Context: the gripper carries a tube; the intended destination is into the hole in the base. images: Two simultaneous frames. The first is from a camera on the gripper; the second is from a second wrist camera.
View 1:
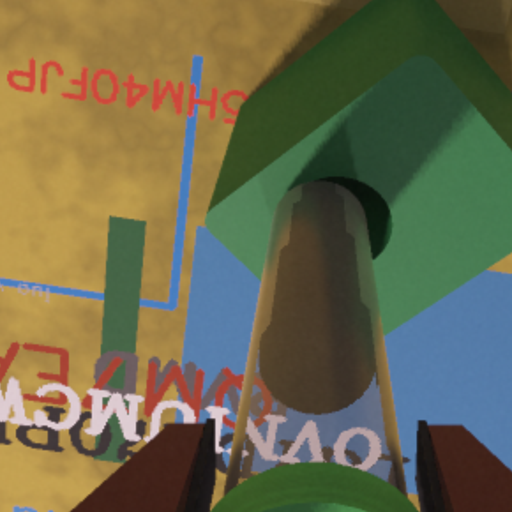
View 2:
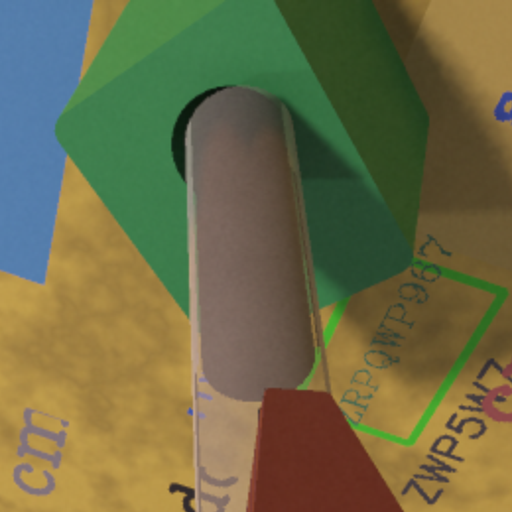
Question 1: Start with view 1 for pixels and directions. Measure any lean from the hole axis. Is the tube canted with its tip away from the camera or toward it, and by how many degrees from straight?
Tip away from the camera, 13°
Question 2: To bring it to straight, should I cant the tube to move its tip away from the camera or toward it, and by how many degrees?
Tip toward the camera, 13°
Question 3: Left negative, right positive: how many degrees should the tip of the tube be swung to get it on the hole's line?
2°
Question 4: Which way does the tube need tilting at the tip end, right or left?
Right
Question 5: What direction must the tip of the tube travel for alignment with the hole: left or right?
Right
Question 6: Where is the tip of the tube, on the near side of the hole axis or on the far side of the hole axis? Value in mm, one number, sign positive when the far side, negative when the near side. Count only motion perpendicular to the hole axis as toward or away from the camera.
-1
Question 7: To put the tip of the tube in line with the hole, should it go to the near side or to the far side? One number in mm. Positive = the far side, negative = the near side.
1
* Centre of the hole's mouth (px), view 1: x=337, y=225
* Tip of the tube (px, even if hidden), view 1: x=319, y=225
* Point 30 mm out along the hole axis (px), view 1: x=333, y=302
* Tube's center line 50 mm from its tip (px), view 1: x=318, y=315
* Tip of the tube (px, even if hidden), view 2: x=239, y=136
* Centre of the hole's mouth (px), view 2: x=231, y=149
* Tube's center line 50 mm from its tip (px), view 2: x=252, y=294
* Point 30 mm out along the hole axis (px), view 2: x=203, y=226
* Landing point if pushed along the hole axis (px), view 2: x=241, y=130
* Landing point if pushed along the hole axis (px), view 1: x=319, y=219
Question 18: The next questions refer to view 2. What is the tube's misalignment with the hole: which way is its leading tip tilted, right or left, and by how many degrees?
Left, 13 degrees
